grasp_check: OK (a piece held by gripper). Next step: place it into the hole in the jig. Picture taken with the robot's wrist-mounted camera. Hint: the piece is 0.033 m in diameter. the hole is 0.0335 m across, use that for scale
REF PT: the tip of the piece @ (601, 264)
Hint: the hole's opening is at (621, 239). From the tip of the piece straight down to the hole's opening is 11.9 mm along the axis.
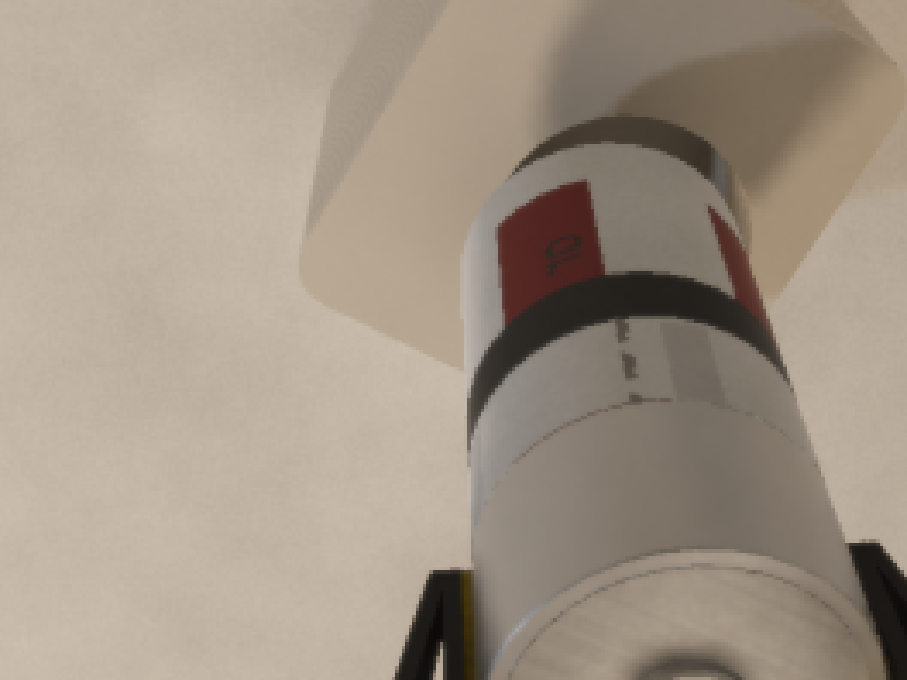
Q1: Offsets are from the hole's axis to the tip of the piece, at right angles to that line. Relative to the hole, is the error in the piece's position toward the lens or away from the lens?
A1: Toward the lens
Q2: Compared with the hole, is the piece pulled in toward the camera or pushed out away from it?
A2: Pulled in
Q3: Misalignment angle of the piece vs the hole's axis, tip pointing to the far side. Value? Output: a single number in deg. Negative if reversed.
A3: -6
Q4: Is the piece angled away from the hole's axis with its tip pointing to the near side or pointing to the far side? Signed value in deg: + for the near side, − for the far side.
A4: 6
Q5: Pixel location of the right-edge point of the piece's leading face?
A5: (737, 233)
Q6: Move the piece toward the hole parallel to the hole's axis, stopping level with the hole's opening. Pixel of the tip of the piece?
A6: (591, 218)
